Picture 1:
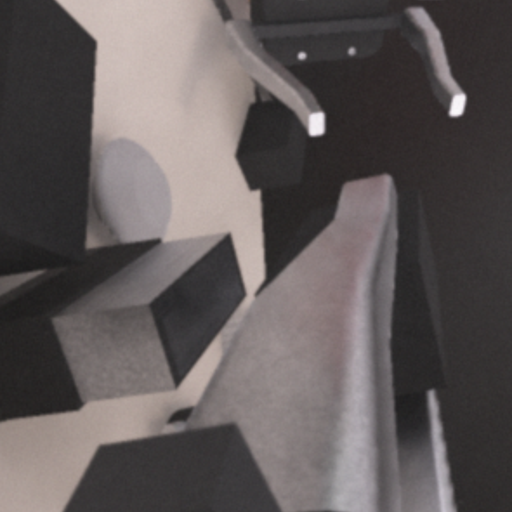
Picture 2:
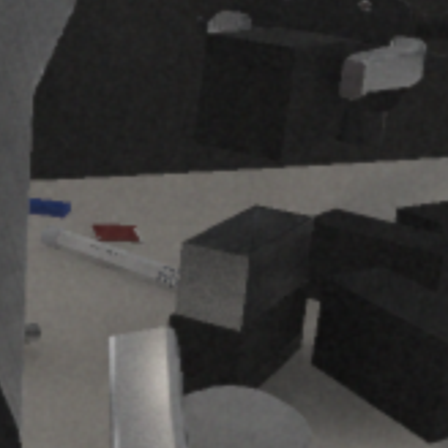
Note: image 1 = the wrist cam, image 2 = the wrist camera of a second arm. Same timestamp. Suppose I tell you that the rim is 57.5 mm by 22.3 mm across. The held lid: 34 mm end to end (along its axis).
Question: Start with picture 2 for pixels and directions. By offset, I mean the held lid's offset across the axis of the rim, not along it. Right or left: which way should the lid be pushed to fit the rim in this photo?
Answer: It should be pushed to the left.
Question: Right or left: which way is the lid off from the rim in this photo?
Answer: It's off to the right.
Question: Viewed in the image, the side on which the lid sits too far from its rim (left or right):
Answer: Right
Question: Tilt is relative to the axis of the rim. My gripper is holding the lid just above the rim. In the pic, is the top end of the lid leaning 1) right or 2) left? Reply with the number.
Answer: 1
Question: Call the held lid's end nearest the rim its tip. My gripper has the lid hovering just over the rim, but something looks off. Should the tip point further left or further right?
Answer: Further right.
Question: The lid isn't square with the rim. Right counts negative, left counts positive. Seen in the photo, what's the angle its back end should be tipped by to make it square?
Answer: 3°
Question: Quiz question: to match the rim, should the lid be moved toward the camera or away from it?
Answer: Toward it
